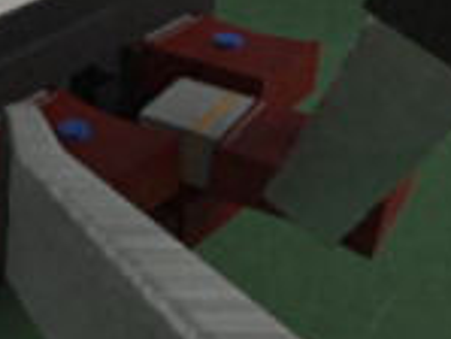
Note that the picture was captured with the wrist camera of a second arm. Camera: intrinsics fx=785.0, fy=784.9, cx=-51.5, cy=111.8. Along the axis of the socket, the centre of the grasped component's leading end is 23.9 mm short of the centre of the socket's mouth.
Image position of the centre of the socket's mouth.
(102, 89)
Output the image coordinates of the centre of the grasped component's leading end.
(157, 119)
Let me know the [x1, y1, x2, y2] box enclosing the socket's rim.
[71, 45, 130, 134]
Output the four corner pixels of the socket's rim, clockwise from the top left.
(71, 77), (130, 45), (130, 101), (73, 134)
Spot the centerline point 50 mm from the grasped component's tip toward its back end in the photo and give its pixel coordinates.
(310, 170)
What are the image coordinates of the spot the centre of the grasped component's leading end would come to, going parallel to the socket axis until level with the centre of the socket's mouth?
(102, 98)
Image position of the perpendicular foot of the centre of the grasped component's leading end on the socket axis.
(158, 109)
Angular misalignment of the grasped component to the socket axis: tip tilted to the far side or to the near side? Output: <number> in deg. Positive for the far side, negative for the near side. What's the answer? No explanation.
-9
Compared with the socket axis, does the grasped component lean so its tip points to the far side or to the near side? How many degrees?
Near side, 9°
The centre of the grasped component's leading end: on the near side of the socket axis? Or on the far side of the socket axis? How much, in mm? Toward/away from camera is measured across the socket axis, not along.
Far side, 2 mm
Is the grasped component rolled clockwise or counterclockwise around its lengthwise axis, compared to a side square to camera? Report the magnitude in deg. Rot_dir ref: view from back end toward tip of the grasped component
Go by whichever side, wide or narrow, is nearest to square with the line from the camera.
Counterclockwise, 34°
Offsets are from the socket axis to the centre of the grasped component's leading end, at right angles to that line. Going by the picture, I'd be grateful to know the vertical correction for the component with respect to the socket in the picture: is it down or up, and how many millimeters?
Up, 3 mm
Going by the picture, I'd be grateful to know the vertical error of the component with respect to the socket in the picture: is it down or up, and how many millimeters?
Down, 3 mm
